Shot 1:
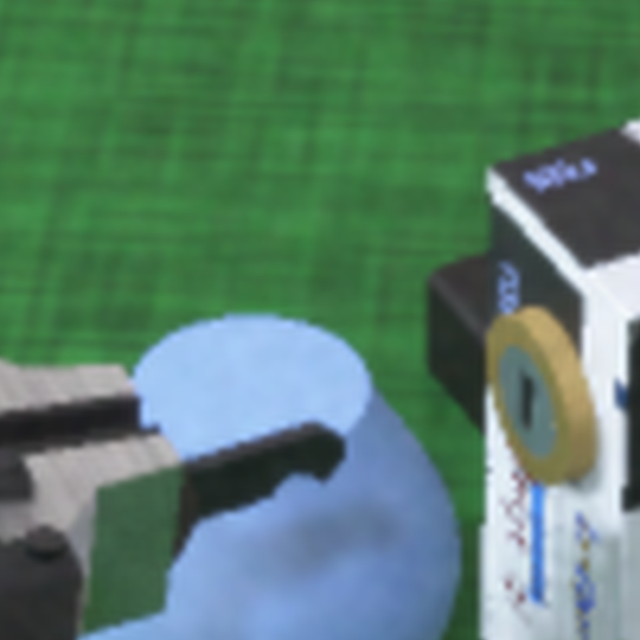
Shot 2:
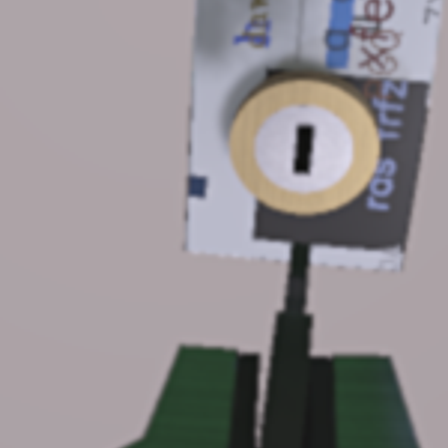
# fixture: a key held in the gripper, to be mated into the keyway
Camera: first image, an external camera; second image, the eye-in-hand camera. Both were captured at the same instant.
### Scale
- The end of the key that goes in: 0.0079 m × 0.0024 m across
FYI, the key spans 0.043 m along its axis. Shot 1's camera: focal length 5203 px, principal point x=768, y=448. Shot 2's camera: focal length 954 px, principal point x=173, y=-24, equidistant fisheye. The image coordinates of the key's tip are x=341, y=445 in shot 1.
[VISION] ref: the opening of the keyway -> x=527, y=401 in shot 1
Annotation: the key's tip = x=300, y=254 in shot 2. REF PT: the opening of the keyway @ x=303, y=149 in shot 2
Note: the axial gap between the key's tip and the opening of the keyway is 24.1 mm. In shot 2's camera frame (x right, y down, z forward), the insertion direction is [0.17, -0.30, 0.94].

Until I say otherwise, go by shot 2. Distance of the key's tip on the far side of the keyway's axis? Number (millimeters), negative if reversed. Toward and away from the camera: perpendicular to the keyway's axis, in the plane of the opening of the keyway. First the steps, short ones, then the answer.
Shot 2: tip at x=300, y=254, keyway at x=303, y=149
Shot 1: tip at x=341, y=445, keyway at x=527, y=401
Let g be the gap along the axis, d the offset away from shot 2's camera, and s the offset to the right in shot 2
s ≈ 0.9 mm
In shot 2 it looks 12.6 mm out along the axis: 0.47 g + 0.88 d - 0.01 s = 12.6
In shot 1 it looks 22.1 mm out along the axis: 0.92 g - 0.25 d + 0.29 s = 22.1
Solving: g = 24.1 mm, d = 1.4 mm
Answer: 1.4
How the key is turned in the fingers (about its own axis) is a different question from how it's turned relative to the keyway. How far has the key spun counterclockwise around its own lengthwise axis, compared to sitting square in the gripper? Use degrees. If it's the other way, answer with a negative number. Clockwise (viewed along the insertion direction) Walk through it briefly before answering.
Across its tip, its midline runs from x=290, y=253 to x=310, y=255
Square in the fingers, that would run from x=290, y=253 to x=310, y=255
So it's rolled about 0°
Answer: 0
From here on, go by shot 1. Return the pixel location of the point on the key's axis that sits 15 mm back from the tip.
x=225, y=481
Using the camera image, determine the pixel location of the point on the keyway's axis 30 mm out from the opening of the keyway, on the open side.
x=299, y=473
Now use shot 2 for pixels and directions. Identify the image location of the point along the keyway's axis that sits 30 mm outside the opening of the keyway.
x=290, y=272
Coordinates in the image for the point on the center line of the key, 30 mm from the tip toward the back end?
x=280, y=430
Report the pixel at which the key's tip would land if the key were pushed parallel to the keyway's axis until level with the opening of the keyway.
x=309, y=159
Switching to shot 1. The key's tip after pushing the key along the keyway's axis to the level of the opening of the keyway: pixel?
x=524, y=387
